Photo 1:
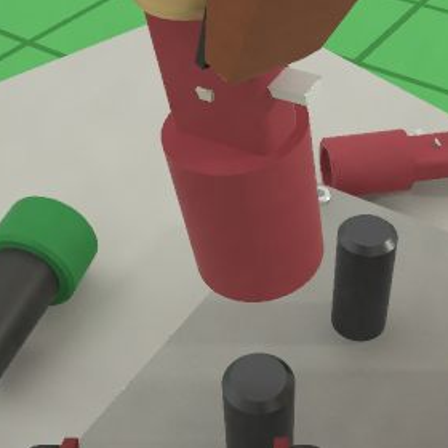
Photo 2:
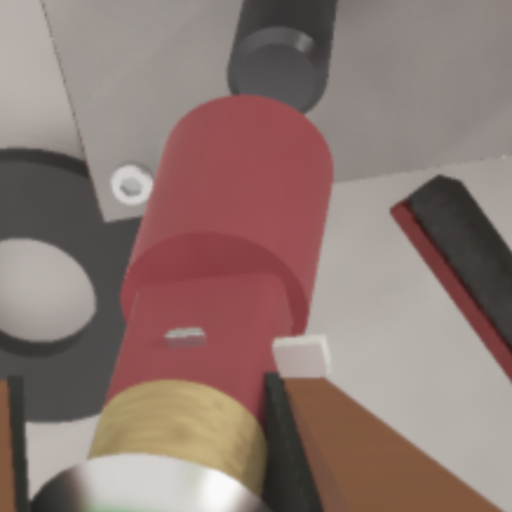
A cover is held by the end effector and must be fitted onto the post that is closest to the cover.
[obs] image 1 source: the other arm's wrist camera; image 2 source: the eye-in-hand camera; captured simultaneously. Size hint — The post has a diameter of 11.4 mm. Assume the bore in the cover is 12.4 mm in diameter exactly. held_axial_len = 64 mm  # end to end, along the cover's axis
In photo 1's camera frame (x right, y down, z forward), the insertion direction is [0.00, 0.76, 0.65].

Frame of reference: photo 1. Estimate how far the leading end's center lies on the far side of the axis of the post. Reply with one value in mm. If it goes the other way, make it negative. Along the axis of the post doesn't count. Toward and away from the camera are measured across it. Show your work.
Photo 1: leading end at x=260, y=252, post at x=258, y=377
Photo 2: leading end at x=247, y=168, post at x=276, y=80
Let g be the gap along the axis, d the offset away from photo 1's camera, and s the offset to the right in photo 1
s ≈ 0.6 mm
In photo 1 it looks 16.4 mm out along the axis: 0.59 g + 0.81 d = 16.4
In photo 2 it looks 8.9 mm out along the axis: 0.42 g - 0.54 d - 0.73 s = 8.9
Solving: g = 24.9 mm, d = 2.1 mm
=> 2.1

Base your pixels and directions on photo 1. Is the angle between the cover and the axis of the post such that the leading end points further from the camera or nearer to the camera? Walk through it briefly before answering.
If it were straight, the cover would be seen about 45° from end-on
It's seen about 42° from end-on
Its rear end leans 45 - 42 = 3° nearer to the camera, so its leading end points further from the camera
=> Further

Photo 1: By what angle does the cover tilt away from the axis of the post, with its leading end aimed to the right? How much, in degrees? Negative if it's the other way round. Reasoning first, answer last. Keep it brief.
Leading end at x=260, y=252
20 mm back along its center line: x=237, y=140
If it were straight, that would be at x=258, y=133
The difference has a component of 20.7 px to the left
At about 8.46 px/mm, that's 20.7 / 8.46 = 2.4 mm
Its rear end leans asin(2.4 / 20) = 7° that way, so its leading end points to the right
=> 7
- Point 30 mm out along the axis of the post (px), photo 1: x=255, y=236
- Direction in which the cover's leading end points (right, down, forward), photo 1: [0.12, 0.72, 0.68]
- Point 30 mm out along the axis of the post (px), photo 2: x=253, y=210
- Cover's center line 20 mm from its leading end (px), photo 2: x=217, y=292
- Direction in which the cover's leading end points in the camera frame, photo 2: [0.23, -0.71, 0.67]
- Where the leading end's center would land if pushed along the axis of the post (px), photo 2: x=267, y=64
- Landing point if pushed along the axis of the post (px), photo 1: x=262, y=366

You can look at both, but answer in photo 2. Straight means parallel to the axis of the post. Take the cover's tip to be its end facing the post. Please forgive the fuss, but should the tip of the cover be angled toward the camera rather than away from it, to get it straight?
No
